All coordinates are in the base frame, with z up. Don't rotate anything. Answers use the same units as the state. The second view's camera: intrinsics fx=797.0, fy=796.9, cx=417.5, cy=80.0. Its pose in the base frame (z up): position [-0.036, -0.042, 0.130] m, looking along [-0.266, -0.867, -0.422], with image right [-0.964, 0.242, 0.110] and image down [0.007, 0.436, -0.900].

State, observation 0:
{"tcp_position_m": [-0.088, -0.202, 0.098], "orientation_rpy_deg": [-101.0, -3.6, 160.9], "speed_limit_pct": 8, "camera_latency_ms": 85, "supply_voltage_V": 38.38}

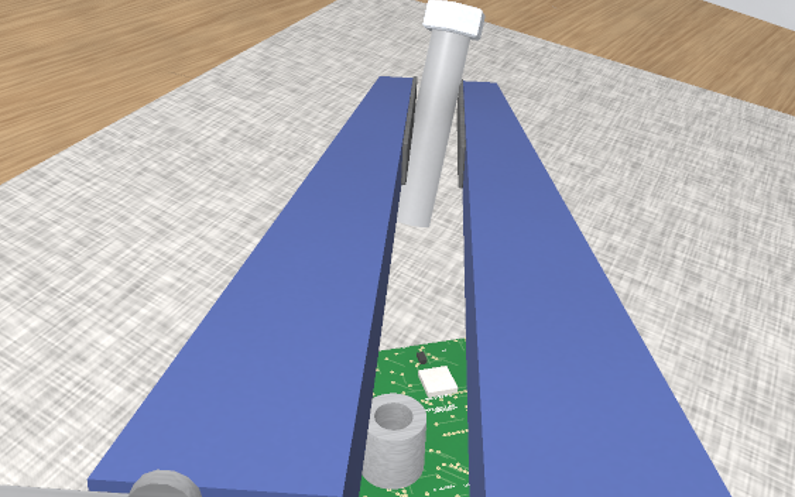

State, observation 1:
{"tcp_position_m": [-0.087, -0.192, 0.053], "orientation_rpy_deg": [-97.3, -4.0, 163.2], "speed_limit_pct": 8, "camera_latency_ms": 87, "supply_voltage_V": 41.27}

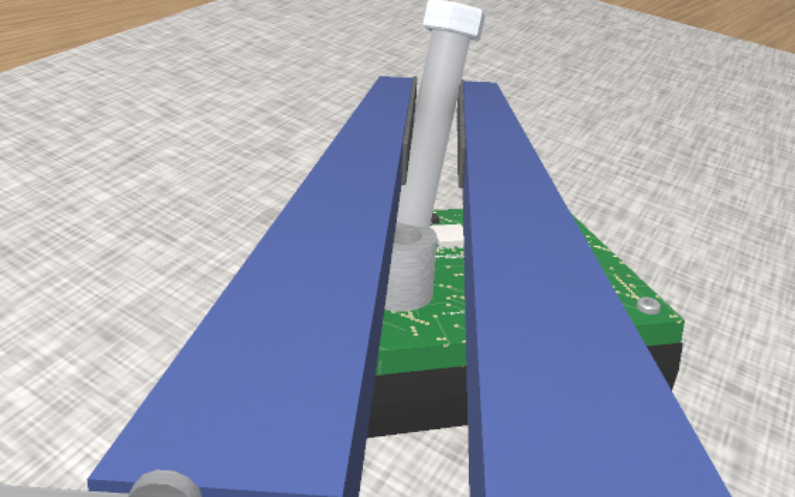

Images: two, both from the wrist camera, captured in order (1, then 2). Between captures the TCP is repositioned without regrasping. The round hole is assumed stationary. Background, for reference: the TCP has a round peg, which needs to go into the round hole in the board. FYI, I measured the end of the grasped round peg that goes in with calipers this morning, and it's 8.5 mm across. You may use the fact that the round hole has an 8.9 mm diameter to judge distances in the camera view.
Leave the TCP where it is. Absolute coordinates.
[-0.087, -0.192, 0.053]
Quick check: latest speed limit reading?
8%
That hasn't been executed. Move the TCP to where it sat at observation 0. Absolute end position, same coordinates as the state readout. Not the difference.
[-0.088, -0.202, 0.098]
